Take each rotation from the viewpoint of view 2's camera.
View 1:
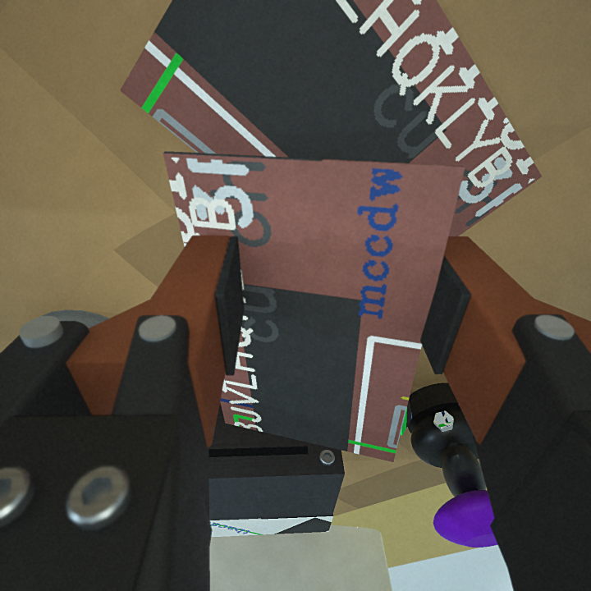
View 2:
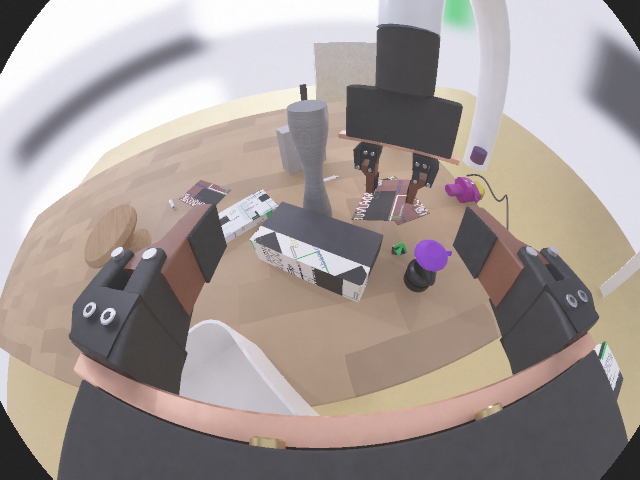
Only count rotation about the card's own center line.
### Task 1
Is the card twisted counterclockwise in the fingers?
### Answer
yes
